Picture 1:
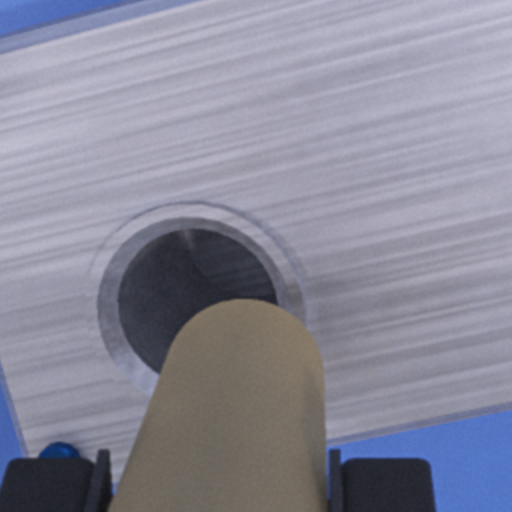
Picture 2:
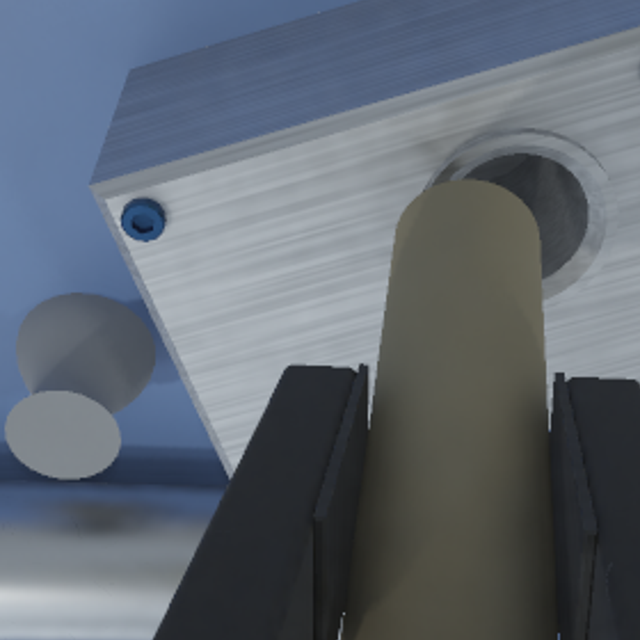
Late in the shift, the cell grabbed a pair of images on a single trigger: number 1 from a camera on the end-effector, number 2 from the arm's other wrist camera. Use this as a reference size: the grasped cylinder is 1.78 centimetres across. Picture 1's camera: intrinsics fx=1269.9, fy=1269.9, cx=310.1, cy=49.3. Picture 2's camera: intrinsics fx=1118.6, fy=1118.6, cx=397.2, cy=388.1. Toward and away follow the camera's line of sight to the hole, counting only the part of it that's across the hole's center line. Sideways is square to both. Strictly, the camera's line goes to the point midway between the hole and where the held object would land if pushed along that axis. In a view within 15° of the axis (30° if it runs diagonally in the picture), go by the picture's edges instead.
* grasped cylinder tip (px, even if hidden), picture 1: [245, 372]
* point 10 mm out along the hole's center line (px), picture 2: [529, 267]

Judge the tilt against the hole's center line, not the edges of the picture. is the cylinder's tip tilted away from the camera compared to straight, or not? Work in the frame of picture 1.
yes

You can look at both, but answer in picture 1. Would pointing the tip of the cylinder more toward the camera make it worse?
No
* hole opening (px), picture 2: [517, 229]
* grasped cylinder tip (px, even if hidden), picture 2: [467, 234]
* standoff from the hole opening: 8 mm
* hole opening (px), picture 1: [193, 314]
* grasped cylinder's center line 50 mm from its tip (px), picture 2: [454, 535]
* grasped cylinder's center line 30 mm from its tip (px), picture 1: [227, 476]
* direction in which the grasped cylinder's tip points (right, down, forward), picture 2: [0.07, -0.64, 0.76]
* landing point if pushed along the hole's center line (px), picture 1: [257, 347]
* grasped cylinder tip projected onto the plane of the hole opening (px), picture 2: [459, 206]
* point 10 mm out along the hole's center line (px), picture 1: [173, 344]

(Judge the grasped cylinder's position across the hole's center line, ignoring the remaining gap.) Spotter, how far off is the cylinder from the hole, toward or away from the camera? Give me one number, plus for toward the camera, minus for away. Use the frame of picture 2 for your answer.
+6 mm

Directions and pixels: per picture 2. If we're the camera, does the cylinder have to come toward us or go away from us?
away from us
